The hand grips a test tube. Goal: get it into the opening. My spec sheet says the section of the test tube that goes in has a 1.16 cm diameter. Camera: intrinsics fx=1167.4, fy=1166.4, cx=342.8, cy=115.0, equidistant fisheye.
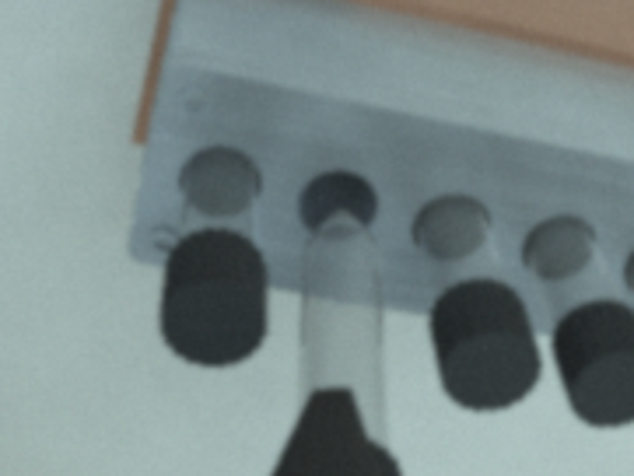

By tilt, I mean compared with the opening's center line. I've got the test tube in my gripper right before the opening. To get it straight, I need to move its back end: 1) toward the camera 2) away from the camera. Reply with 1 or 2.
1
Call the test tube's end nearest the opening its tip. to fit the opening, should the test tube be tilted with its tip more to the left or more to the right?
left
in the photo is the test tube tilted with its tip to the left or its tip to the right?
right
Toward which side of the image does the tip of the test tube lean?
Right
